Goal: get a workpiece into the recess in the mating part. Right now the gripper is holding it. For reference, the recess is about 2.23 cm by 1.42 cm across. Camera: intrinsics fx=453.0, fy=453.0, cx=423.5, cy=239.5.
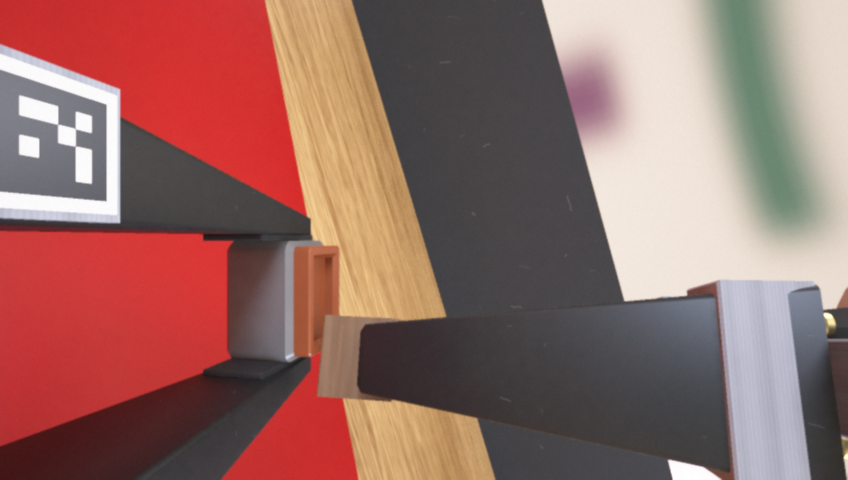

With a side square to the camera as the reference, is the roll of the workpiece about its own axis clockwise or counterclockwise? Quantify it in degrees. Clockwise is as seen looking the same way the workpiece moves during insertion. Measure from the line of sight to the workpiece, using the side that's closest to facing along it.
Counterclockwise, 3°
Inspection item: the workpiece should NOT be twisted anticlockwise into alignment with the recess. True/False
False
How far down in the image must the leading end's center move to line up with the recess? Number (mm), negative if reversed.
-15.5
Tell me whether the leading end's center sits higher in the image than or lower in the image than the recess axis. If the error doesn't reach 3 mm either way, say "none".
Lower
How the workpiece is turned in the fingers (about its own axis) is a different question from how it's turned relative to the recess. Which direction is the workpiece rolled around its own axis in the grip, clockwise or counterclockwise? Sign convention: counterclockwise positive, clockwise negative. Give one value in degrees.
0
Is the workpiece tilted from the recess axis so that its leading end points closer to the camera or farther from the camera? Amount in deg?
Closer, 4°
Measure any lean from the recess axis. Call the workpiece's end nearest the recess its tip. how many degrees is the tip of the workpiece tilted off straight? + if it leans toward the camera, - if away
+4°
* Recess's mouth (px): (326, 297)
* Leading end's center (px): (328, 354)
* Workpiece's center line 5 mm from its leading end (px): (345, 355)
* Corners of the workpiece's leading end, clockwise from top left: (324, 314), (338, 317), (332, 390), (316, 396)
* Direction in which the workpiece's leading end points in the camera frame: [-0.99, -0.03, 0.13]
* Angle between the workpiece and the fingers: 4°
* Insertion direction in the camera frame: [-0.98, 0.00, 0.19]
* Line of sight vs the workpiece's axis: 71°
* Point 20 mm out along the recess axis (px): (395, 299)
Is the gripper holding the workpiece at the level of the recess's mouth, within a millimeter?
Yes
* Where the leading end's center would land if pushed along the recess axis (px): (324, 353)
